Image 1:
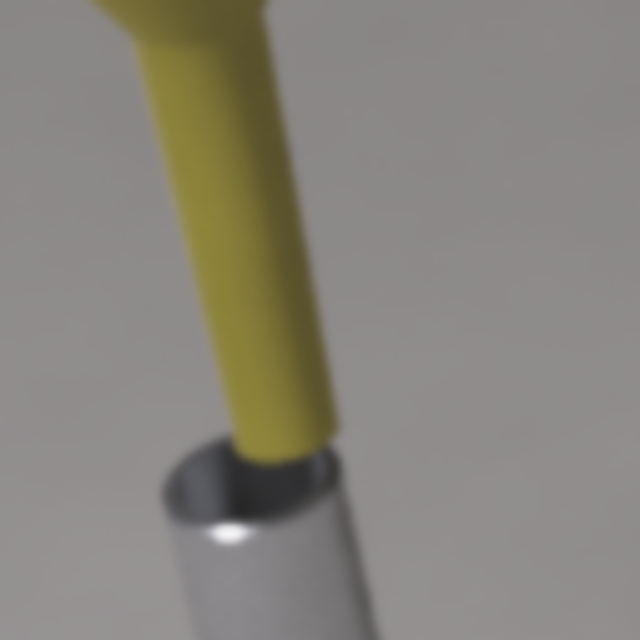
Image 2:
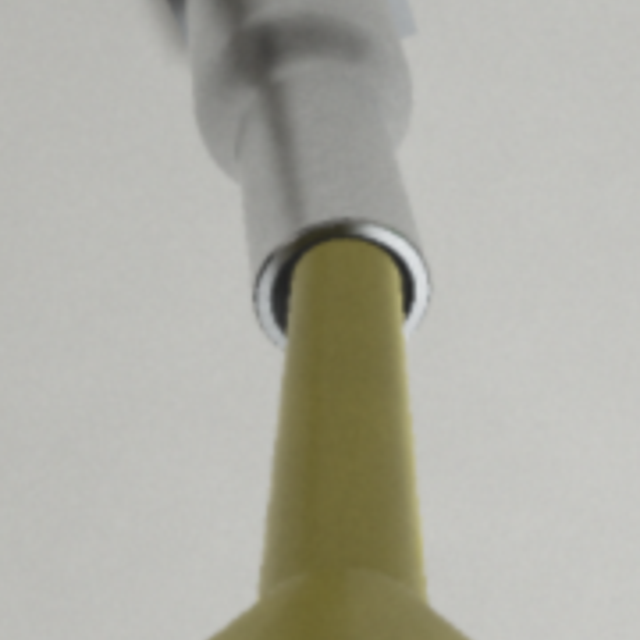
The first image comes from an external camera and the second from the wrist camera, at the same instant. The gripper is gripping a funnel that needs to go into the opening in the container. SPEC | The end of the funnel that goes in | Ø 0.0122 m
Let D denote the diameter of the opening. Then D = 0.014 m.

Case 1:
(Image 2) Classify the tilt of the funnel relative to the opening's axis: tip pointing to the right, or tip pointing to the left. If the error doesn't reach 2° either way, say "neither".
right

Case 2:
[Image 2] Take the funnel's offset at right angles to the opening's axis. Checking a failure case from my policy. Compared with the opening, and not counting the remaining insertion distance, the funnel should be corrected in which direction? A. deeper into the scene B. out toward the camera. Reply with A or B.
A

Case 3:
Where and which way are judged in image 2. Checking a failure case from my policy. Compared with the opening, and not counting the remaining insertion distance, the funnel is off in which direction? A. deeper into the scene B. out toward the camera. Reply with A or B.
B
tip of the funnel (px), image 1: (288, 435)
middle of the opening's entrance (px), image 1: (250, 478)
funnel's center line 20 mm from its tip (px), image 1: (244, 238)
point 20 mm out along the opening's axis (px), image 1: (208, 295)
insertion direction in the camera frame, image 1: [0.14, 0.78, 0.62]
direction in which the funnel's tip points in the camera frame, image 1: [0.15, 0.84, 0.51]
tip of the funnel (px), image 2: (346, 284)
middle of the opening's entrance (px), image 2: (343, 297)
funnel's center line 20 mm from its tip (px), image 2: (344, 427)
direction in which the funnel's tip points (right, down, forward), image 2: [0.01, -0.63, 0.78]
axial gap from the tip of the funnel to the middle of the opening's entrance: 4 mm
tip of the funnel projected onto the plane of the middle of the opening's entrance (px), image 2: (340, 259)
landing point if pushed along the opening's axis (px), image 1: (296, 472)

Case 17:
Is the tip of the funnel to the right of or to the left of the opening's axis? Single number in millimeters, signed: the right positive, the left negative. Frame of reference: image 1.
4
